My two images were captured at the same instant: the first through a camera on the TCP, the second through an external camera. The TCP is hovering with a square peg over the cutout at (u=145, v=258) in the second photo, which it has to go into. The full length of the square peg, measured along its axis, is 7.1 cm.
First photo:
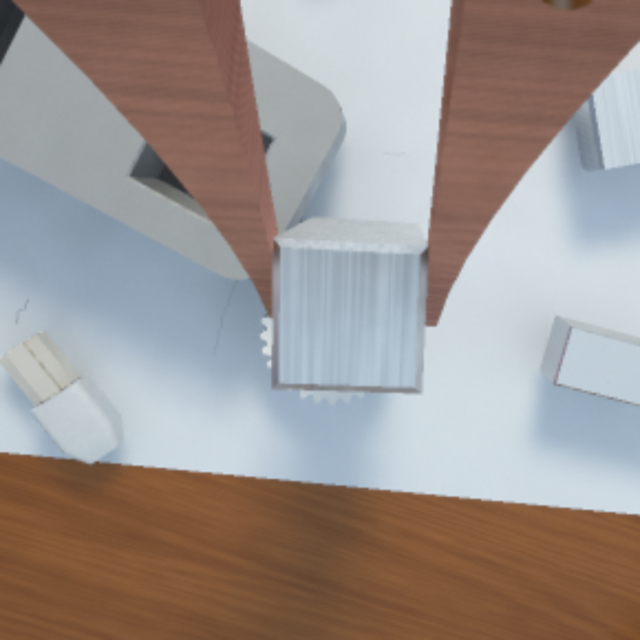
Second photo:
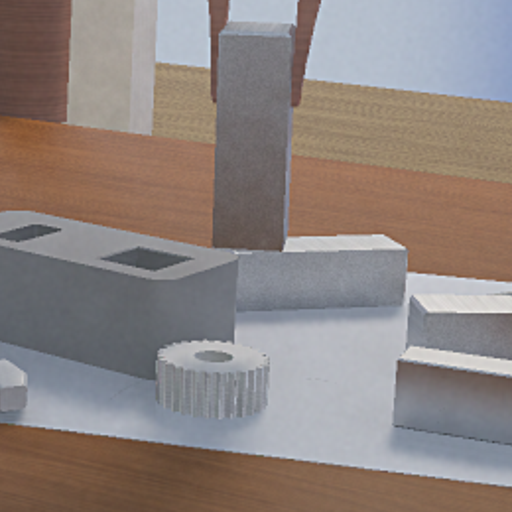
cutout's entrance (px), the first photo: (201, 157)
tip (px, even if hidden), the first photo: (364, 271)
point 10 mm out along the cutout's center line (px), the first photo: (192, 156)
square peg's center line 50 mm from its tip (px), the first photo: (355, 300)
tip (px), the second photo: (250, 244)
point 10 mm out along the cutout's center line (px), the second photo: (146, 229)
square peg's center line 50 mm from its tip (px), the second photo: (255, 93)
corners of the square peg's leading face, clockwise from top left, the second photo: (222, 235), (283, 238), (279, 254), (215, 250)
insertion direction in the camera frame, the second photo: [-0.03, 0.98, 0.22]
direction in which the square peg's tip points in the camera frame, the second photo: [-0.01, 0.97, 0.23]
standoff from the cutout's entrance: 13.2 mm
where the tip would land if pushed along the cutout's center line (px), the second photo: (248, 283)
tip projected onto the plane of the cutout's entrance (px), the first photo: (365, 266)
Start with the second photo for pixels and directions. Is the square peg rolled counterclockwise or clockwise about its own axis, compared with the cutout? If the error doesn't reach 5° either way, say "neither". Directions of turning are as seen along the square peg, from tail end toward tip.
counterclockwise
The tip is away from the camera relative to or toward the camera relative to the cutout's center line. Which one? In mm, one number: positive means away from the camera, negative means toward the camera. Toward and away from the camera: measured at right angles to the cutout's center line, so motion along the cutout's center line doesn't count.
-26.4
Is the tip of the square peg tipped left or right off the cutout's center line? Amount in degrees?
right, 1°
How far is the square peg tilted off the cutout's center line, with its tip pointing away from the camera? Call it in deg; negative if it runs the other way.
1
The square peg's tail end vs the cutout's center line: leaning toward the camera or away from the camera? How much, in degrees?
toward, 1°
